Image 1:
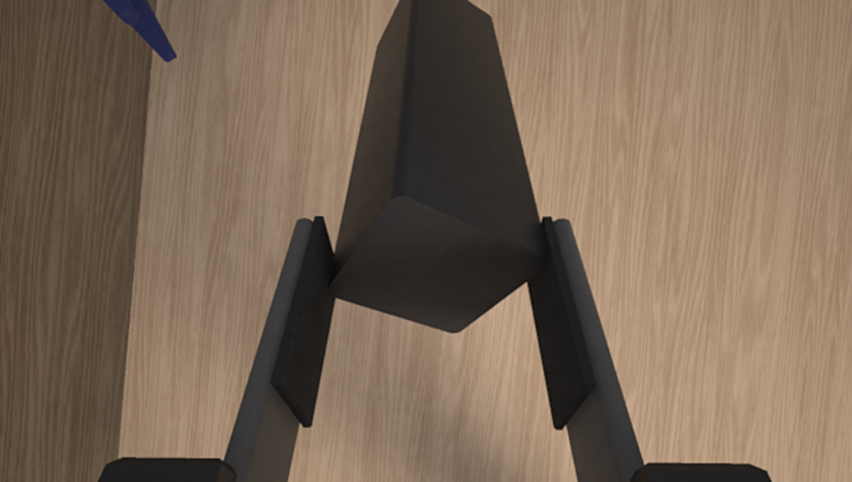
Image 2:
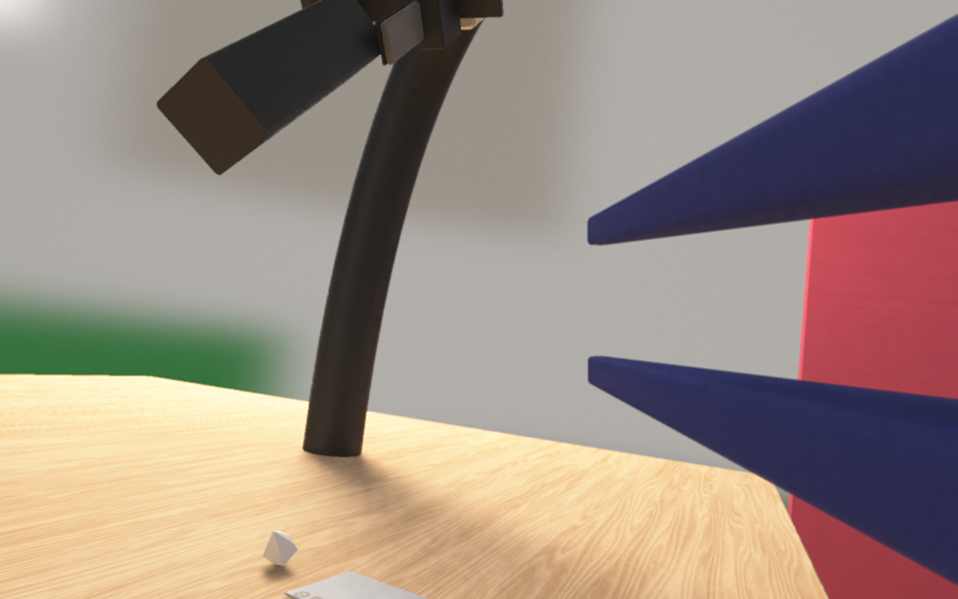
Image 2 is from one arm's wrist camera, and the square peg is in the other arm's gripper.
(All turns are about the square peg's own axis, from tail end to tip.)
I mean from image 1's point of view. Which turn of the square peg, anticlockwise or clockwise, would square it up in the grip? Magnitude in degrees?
Anticlockwise, 31°
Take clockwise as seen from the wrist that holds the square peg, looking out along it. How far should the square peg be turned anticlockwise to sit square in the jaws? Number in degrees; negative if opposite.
31
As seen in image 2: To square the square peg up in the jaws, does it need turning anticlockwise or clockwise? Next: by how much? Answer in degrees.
Clockwise, 31°
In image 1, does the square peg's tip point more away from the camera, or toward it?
Away
